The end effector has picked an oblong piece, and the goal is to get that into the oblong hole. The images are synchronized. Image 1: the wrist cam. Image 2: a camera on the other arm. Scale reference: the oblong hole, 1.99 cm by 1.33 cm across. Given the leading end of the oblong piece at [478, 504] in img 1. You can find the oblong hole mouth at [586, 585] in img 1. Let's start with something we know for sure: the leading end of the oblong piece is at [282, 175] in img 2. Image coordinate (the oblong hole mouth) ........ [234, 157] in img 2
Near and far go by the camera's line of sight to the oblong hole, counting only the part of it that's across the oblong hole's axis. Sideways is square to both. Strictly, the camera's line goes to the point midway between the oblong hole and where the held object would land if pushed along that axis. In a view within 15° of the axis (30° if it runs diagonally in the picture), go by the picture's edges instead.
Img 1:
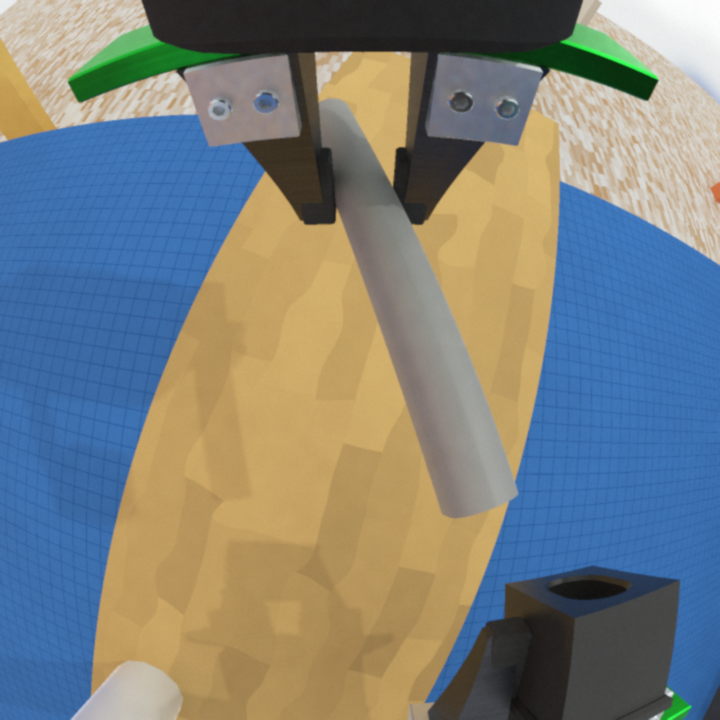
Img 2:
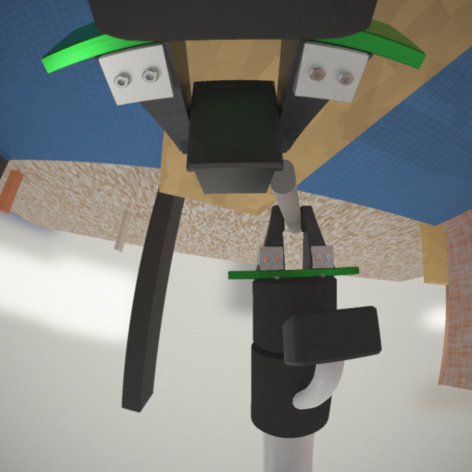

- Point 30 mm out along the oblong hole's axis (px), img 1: [580, 445]
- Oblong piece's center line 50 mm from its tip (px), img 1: [395, 273]
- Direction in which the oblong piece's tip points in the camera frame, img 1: [0.29, 0.91, -0.31]
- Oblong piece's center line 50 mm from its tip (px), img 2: [290, 205]
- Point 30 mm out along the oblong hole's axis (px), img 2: [235, 182]
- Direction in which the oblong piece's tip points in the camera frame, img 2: [-0.29, -0.17, -0.94]
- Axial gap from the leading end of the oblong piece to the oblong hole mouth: 20 mm
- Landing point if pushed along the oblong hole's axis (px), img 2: [290, 158]
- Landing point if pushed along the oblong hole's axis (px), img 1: [478, 607]
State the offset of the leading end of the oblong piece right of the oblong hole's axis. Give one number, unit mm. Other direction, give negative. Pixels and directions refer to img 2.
+23
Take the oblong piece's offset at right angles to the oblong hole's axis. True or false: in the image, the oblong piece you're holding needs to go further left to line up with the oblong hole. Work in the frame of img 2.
True
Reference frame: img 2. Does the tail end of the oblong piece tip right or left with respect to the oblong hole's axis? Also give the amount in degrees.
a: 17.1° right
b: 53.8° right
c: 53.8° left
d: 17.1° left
a
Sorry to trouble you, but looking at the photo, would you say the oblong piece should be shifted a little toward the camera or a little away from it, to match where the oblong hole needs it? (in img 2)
toward
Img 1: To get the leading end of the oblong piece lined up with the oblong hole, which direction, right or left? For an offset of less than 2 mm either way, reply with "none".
Right
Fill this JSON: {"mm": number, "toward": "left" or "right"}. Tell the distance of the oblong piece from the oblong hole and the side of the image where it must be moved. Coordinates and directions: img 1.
{"mm": 21, "toward": "right"}
